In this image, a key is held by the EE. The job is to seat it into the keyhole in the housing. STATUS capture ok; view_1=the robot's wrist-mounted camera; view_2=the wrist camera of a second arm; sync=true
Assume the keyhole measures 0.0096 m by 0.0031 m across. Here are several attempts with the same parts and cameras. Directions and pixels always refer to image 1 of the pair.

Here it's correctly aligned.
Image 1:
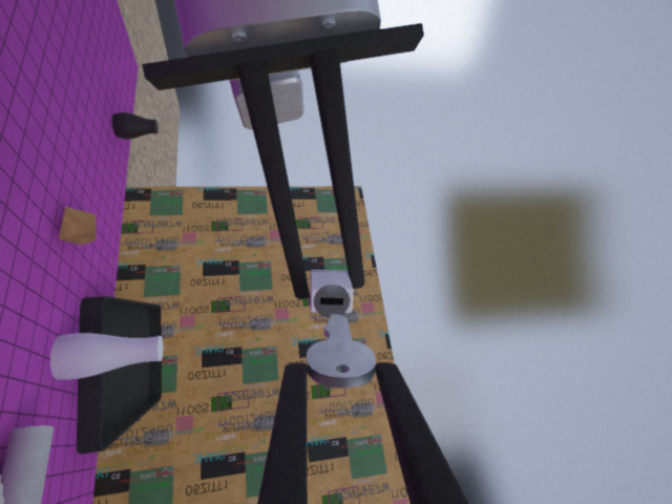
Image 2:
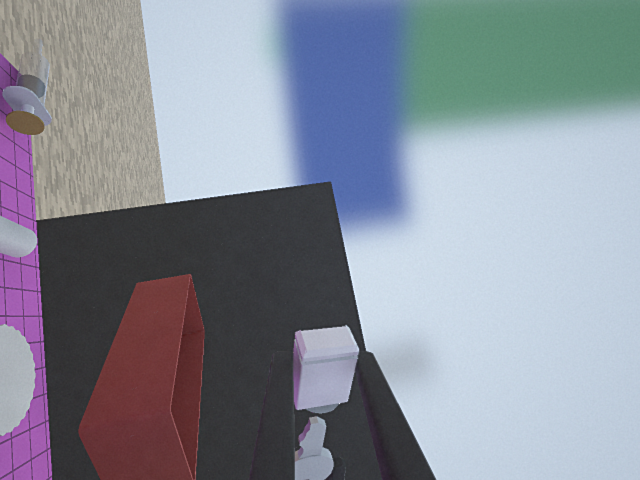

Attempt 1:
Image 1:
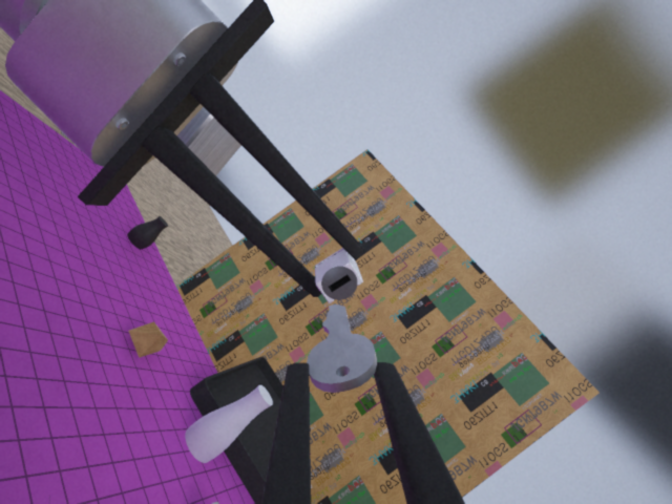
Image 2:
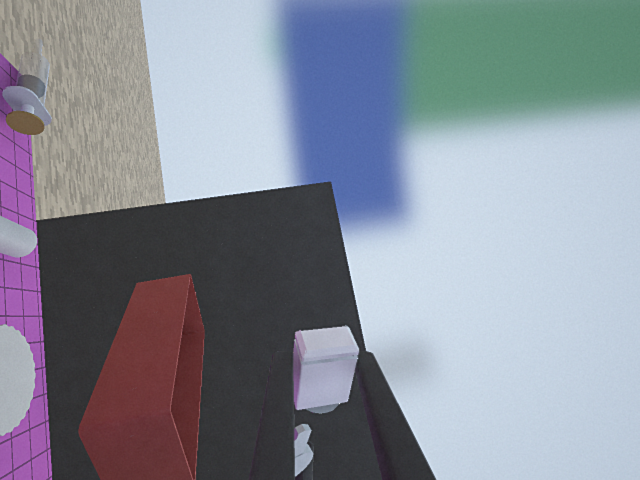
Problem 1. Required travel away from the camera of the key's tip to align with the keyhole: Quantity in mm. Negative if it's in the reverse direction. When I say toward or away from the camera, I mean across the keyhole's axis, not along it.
-1.7
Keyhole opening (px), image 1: (339, 283)

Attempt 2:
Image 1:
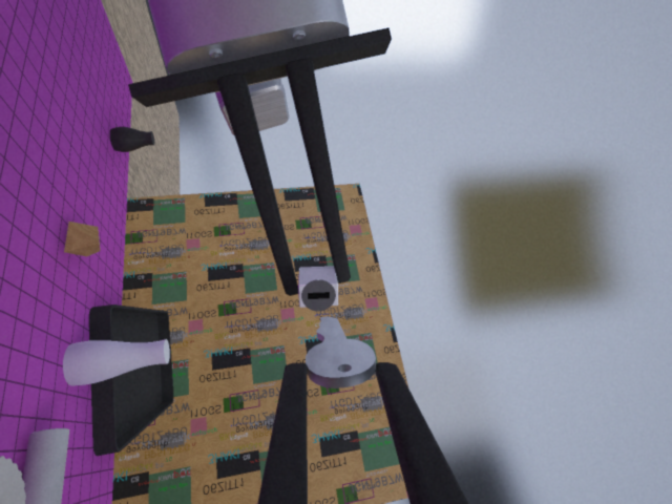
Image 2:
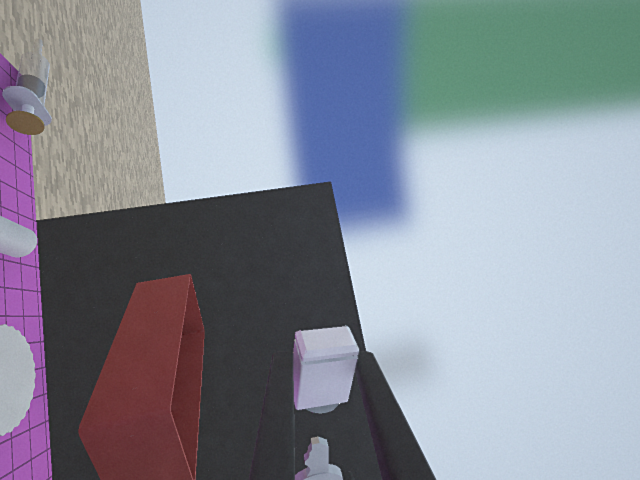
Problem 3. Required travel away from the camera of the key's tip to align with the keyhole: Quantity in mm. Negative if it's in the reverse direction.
0.9
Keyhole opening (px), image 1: (318, 295)

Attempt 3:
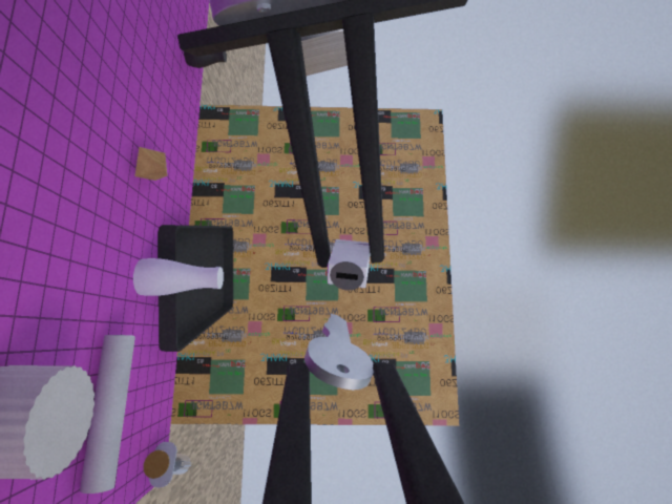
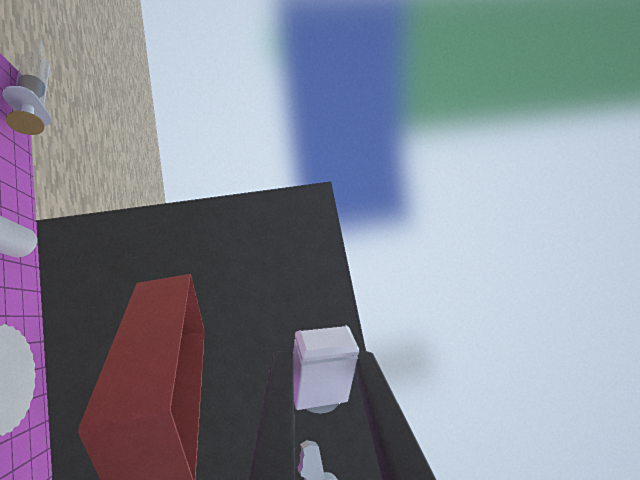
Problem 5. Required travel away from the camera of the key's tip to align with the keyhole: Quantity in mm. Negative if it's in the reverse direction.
-0.4
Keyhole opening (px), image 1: (346, 276)

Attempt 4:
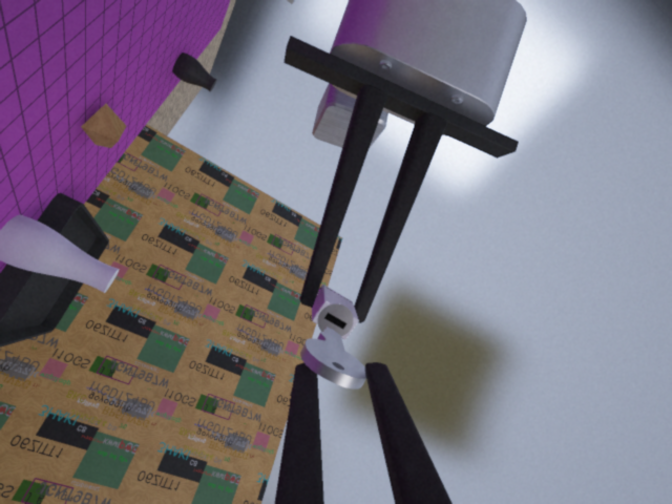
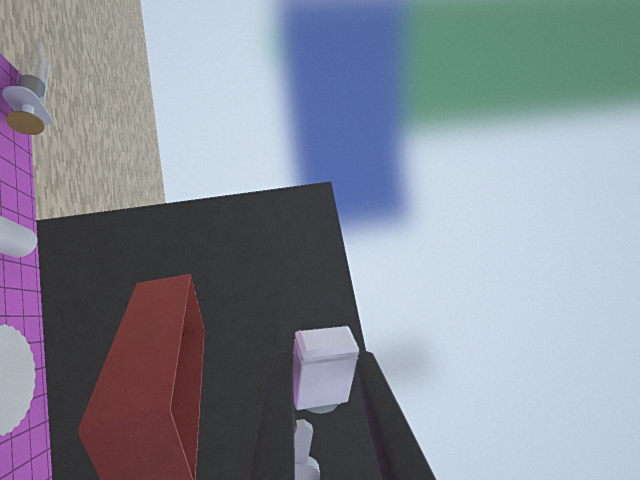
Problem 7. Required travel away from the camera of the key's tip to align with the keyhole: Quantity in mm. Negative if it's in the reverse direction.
2.9
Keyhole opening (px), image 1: (335, 320)
